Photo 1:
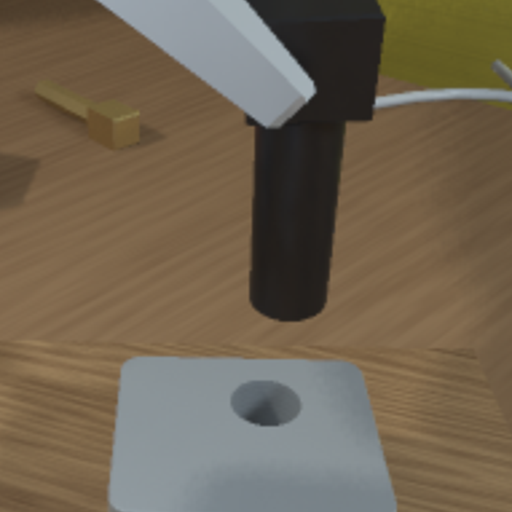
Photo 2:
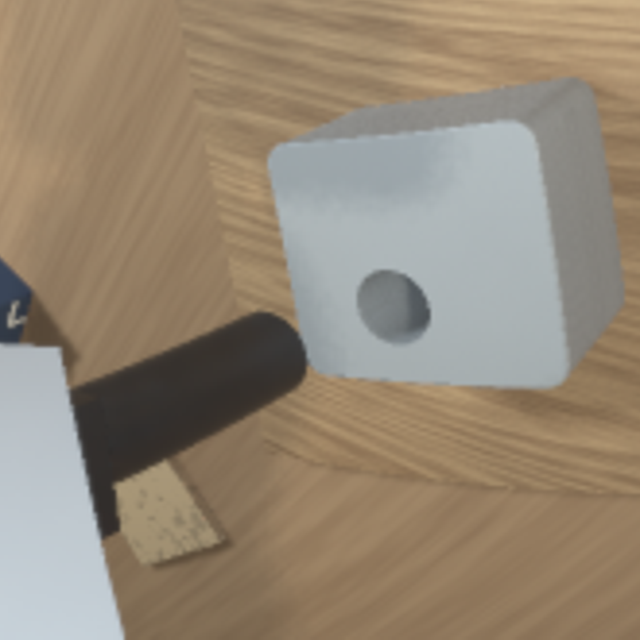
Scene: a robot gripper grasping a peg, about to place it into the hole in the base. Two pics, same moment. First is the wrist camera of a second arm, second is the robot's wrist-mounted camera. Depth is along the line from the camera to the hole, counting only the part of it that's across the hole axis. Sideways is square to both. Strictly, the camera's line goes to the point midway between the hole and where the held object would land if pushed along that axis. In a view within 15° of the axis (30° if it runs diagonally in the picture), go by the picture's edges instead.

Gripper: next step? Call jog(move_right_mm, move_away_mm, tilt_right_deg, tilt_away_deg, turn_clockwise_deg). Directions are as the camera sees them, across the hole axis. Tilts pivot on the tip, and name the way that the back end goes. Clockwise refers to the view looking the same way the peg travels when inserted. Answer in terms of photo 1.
jog(-2.2, 5.1, 1, 5, 0)
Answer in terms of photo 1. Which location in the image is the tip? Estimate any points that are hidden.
[287, 300]
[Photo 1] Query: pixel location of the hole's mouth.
[265, 402]
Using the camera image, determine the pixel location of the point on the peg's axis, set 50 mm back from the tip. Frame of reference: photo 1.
[306, 33]
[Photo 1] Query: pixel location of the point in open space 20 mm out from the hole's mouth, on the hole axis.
[272, 323]
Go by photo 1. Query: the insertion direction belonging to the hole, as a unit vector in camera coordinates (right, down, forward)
[0.04, 0.82, 0.57]
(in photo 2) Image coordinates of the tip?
[271, 351]
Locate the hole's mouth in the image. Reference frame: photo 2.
[392, 308]
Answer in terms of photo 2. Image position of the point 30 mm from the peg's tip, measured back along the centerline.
[123, 423]
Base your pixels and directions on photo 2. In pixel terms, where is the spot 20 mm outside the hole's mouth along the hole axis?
[322, 358]
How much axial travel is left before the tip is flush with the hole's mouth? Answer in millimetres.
29 mm
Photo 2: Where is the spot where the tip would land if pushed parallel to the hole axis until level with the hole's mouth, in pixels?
[380, 280]
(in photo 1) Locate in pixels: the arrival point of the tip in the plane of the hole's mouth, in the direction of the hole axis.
[275, 420]
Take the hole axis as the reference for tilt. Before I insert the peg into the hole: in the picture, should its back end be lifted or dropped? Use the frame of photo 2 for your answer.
Dropped
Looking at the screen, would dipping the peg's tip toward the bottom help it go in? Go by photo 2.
No
